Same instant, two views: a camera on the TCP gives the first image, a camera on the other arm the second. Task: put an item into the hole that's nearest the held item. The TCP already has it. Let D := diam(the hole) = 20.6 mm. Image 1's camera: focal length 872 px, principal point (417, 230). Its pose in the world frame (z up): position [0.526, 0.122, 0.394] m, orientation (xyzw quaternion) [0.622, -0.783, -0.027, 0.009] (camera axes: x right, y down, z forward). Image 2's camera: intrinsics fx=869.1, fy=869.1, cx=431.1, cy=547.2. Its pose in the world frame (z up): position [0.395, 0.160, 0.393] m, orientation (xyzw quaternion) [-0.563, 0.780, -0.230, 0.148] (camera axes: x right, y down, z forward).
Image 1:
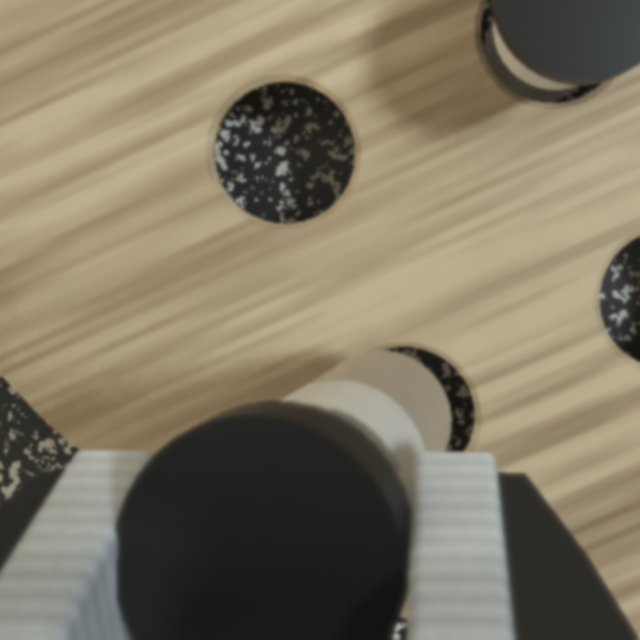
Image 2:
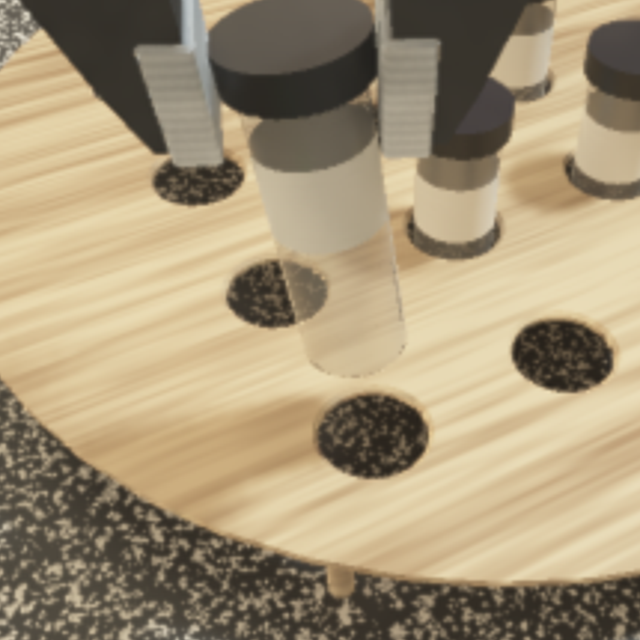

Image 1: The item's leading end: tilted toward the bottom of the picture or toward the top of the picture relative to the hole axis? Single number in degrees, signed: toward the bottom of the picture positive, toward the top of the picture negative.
3.8
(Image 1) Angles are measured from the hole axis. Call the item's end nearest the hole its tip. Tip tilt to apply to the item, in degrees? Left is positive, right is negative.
+6.6°
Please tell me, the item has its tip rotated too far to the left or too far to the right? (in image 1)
Too far to the right.
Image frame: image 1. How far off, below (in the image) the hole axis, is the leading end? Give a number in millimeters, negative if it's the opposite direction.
-4.5
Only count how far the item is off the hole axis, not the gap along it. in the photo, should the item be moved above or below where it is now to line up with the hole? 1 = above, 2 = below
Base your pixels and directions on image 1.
2
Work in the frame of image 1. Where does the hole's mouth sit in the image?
(404, 417)
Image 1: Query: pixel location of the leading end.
(383, 418)
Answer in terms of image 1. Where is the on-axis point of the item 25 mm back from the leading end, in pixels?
(338, 470)
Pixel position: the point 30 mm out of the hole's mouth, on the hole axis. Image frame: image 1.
(394, 490)
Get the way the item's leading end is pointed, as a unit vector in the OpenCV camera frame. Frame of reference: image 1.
[0.14, 0.01, 0.99]
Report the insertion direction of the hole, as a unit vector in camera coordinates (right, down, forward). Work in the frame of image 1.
[0.02, -0.05, 1.00]
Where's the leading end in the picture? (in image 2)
(356, 345)
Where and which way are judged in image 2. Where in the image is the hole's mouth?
(373, 430)
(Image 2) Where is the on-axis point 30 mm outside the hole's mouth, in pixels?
(367, 305)
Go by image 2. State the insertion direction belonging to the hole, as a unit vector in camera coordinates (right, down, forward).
[-0.03, 0.52, 0.85]
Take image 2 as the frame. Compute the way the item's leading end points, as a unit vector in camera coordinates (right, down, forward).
[0.09, 0.57, 0.82]
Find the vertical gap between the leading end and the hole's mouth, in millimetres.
17.2
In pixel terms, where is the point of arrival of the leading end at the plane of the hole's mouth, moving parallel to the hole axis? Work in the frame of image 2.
(360, 412)
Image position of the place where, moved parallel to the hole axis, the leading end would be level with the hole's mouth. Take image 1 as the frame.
(390, 386)
